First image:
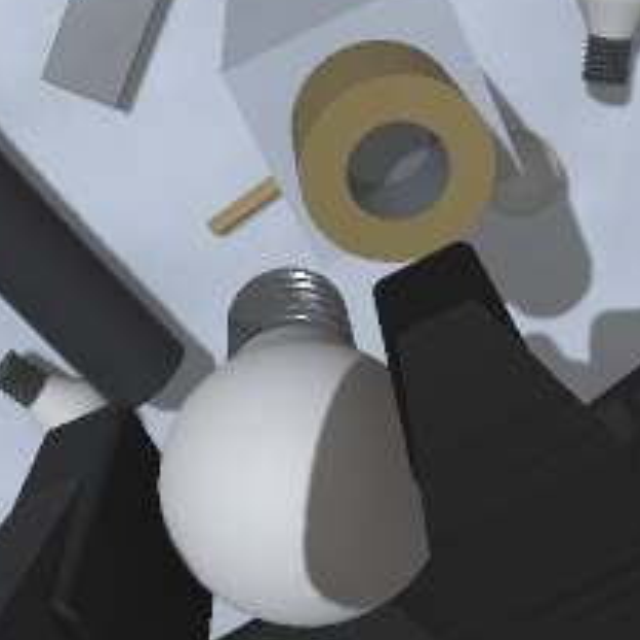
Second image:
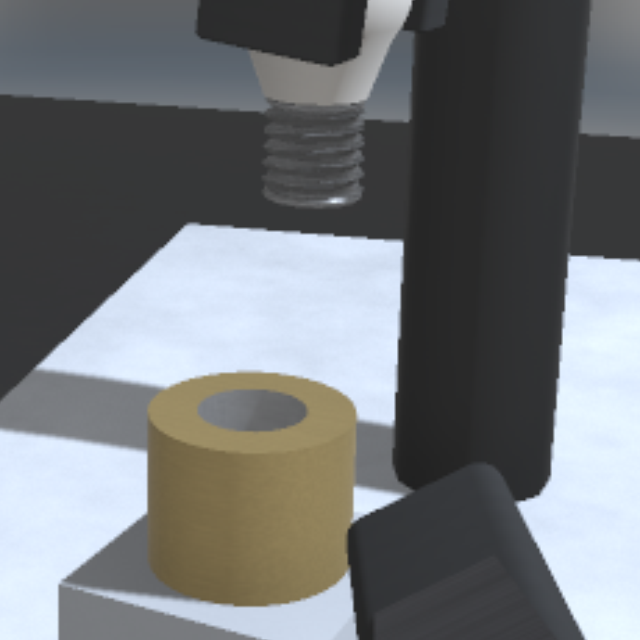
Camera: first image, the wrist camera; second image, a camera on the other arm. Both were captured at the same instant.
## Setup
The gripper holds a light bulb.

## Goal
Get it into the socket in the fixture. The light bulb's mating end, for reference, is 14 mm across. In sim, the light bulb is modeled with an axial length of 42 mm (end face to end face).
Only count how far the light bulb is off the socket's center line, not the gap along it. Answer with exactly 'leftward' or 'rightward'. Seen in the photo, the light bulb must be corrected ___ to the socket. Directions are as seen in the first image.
rightward
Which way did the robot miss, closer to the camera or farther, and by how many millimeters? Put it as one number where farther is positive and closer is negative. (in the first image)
+4 mm
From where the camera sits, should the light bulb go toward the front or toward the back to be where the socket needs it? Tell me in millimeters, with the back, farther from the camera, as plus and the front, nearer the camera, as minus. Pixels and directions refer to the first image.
-4 mm
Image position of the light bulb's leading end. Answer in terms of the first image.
(287, 318)
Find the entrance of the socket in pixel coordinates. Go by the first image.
(398, 171)
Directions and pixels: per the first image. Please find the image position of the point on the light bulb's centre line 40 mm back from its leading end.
(313, 563)
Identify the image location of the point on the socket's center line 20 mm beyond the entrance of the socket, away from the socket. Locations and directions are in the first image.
(425, 231)
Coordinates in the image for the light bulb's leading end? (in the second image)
(312, 196)
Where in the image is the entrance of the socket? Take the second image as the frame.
(252, 409)
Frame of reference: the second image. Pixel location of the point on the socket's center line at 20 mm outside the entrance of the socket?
(256, 262)
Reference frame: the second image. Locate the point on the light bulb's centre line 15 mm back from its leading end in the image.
(315, 88)
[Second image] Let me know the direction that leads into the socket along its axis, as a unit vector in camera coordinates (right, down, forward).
[-0.03, 0.96, 0.26]
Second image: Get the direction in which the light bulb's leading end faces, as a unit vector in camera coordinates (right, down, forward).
[-0.03, 0.96, 0.26]
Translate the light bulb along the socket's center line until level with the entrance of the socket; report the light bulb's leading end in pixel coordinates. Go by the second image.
(306, 365)
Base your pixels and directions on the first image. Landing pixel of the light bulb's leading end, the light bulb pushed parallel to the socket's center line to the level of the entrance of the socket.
(279, 231)
